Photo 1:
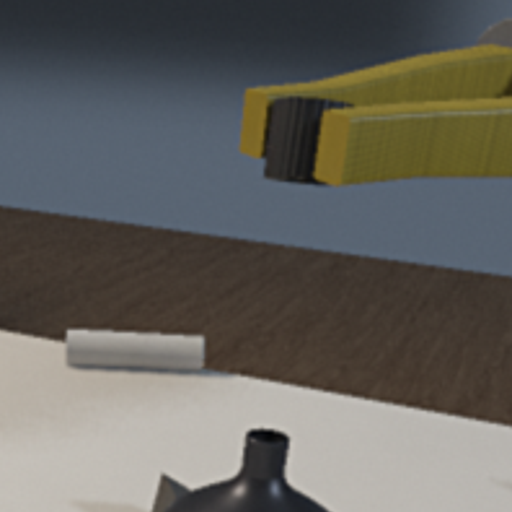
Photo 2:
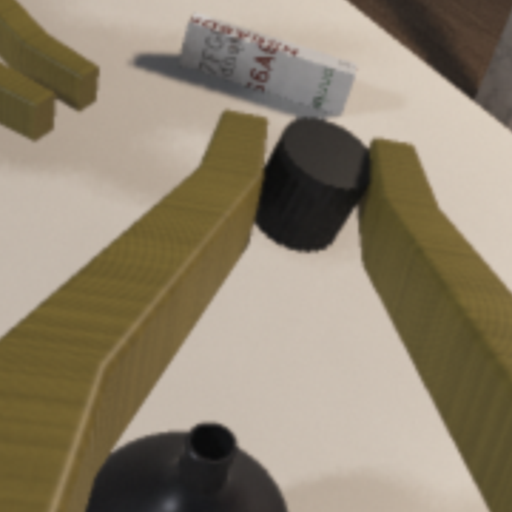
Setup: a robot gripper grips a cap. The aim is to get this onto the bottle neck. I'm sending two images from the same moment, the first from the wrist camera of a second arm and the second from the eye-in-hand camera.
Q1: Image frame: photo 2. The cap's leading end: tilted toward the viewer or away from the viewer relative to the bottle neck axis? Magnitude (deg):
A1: Away, 7°
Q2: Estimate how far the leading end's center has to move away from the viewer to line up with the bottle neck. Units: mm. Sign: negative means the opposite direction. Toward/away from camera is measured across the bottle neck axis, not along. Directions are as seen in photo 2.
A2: -0.2
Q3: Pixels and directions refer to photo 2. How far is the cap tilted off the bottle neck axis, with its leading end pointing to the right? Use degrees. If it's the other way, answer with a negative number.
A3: -9
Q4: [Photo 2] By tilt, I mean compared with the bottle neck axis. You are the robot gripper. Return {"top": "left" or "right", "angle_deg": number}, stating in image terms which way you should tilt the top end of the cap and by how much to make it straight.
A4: {"top": "left", "angle_deg": 9}
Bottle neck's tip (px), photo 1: (268, 435)
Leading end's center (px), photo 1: (302, 181)
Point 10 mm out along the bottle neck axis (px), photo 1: (272, 402)
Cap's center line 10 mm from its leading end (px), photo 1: (308, 140)
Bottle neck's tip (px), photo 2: (212, 442)
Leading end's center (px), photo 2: (293, 215)
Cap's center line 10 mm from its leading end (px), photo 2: (312, 182)
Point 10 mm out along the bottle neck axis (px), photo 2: (221, 413)
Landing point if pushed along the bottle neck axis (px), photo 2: (216, 442)
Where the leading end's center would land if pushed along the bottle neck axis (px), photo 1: (265, 434)
